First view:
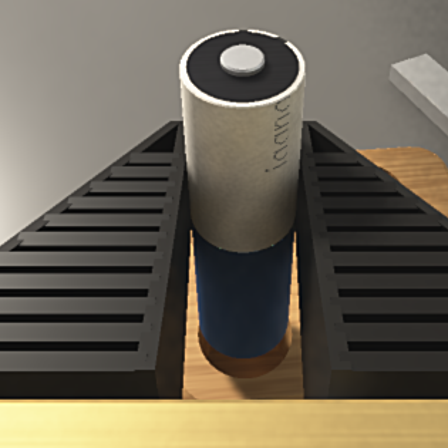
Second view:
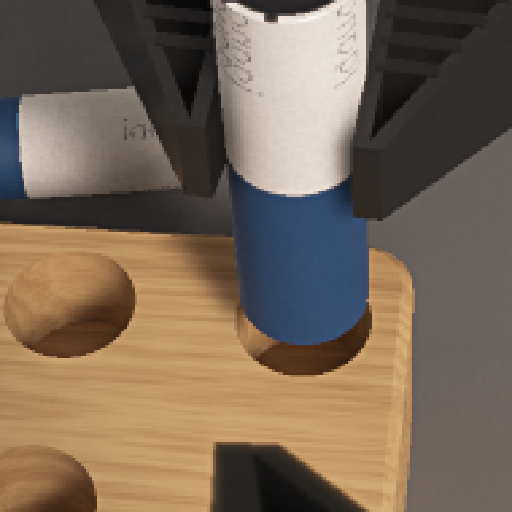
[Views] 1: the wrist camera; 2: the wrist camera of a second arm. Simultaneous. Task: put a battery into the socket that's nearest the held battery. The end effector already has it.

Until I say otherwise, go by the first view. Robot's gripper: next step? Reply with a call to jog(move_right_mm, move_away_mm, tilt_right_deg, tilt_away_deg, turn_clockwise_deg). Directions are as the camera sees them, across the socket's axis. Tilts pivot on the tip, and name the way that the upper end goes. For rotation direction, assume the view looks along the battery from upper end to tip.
jog(0.3, 0.2, 0, 0, 0)
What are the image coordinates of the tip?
(243, 315)
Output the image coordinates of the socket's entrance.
(244, 331)
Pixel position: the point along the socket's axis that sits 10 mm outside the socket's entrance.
(245, 303)
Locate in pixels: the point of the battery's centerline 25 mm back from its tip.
(243, 237)
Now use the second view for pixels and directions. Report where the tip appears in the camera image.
(304, 293)
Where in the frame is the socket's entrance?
(303, 319)
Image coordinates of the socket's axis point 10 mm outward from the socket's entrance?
(301, 278)
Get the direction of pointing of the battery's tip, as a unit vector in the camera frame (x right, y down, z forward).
[0.12, 0.63, 0.77]
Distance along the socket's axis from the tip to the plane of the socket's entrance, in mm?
6.2 mm
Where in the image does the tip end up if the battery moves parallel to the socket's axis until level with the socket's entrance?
(305, 318)
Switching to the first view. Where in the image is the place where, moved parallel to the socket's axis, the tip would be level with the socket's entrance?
(243, 332)
